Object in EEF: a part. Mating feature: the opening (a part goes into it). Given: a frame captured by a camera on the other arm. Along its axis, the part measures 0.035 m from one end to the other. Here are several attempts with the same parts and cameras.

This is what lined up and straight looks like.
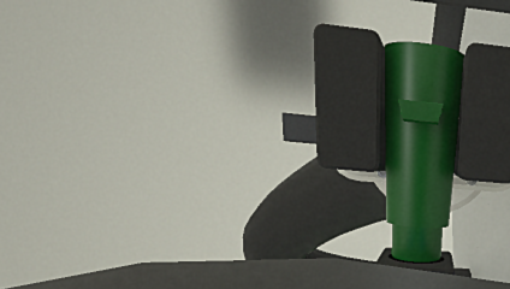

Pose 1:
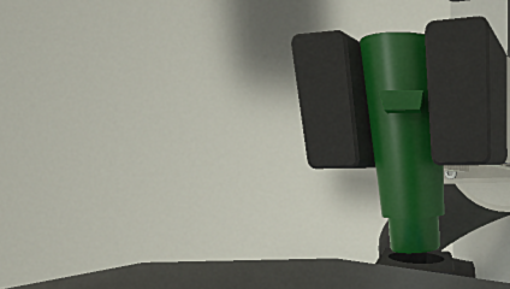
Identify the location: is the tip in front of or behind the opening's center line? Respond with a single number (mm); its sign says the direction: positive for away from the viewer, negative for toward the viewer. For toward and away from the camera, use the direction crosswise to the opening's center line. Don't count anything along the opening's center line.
0.5

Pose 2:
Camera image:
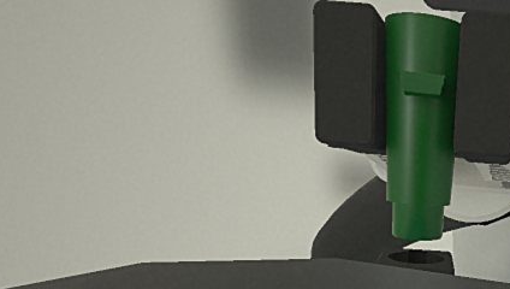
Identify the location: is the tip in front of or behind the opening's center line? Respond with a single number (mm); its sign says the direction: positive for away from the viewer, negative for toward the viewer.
-0.1

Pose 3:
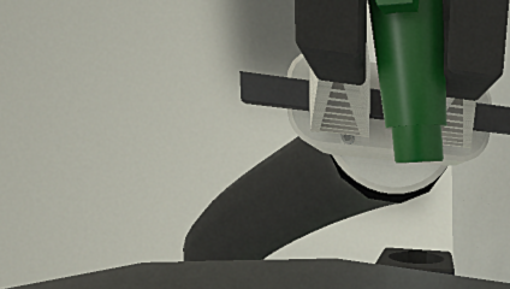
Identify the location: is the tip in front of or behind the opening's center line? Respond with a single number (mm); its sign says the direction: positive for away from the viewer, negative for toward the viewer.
5.8

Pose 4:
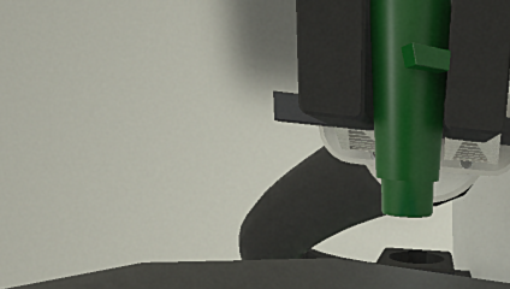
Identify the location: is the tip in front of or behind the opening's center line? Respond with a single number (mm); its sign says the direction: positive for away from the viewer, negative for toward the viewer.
0.5

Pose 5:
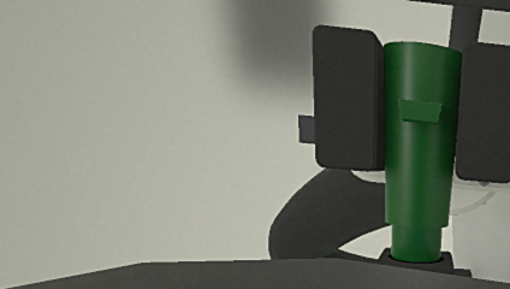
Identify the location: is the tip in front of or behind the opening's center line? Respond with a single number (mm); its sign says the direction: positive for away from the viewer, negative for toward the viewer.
-0.1
